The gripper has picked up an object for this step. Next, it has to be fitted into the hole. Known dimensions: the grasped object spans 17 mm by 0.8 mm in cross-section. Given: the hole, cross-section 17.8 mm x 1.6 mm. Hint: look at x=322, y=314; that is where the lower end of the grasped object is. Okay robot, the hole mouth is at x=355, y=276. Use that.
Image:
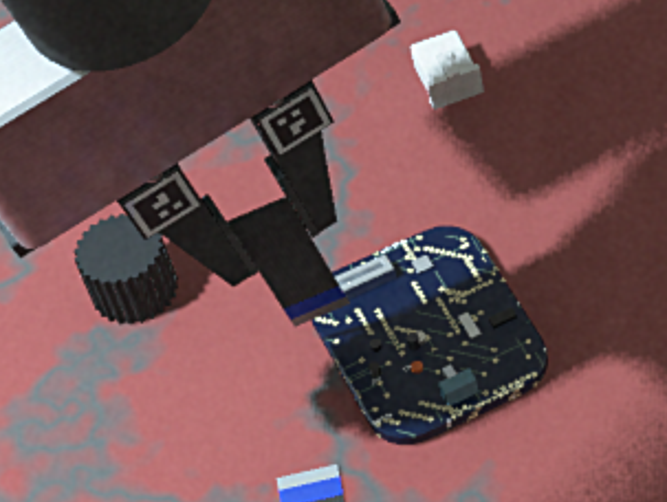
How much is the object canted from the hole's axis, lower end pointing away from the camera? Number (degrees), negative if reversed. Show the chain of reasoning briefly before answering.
Lower end at x=322, y=314
50 mm back along its center line: x=263, y=220
If it were straight, that would be at x=290, y=205
The difference has a component of 5.9 px closer to the camera
At about 2.89 px/mm, that's 5.9 / 2.89 = 2.0 mm
Its top leans asin(2.0 / 50) = 2° that way, so its lower end points farther from the camera
Final answer: 2
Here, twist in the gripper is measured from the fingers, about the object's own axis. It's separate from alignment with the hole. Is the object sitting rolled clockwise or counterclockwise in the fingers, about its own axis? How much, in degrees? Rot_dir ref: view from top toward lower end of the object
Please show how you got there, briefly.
Across its lower end, its midline runs from x=294, y=326 to x=349, y=302
Square in the fingers, that would run from x=296, y=330 to x=347, y=298
So it's rolled about 12° clockwise
Final answer: Clockwise, 12°
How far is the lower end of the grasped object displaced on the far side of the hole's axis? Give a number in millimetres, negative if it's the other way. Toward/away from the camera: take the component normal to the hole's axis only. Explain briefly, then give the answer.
Lower end at x=322, y=314, hole at x=355, y=276
Gap along the axis ≈ 6.1 mm
Pushed straight in, it lands at x=325, y=326
Its miss has a component of 41.0 px closer to the camera
Scale that way ≈ 2.74 px/mm
Offset = 41.0 / 2.74 = 15.0 mm
Final answer: -15.0
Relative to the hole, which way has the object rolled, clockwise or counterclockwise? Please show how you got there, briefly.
Across its lower end, its midline runs from x=294, y=326 to x=349, y=302
Matched to the hole, that would run from x=295, y=329 to x=348, y=299
So it's rolled about 8° clockwise
Final answer: Clockwise
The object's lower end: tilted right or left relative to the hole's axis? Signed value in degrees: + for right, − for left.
9
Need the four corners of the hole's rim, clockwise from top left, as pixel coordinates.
x=326, y=286, x=381, y=261, x=383, y=265, x=328, y=290
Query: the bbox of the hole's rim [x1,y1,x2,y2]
[326, 261, 383, 290]
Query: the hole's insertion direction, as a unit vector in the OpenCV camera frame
[0.03, 0.59, 0.81]
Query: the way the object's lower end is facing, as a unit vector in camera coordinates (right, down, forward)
[0.16, 0.51, 0.85]
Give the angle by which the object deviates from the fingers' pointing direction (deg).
0°
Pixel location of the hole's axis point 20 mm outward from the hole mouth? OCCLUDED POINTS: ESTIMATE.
x=344, y=234
